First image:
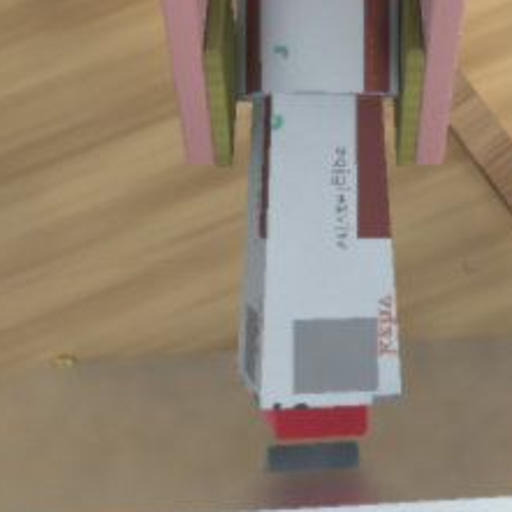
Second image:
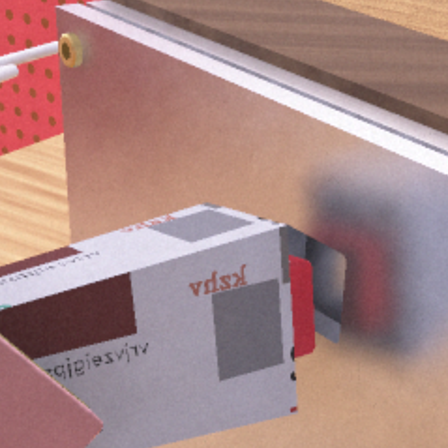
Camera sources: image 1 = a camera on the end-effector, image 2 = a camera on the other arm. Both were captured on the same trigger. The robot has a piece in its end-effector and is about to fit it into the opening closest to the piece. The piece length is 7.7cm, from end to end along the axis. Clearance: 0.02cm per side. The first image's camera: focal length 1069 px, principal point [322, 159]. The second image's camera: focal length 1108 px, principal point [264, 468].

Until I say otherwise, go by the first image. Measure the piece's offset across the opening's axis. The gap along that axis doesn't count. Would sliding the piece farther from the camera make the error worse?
Yes

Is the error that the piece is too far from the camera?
Yes

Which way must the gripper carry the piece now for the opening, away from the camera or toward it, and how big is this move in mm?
Toward the camera, 1 mm.

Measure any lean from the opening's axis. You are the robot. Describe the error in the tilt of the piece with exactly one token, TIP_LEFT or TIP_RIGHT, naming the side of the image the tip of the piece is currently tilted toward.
TIP_LEFT
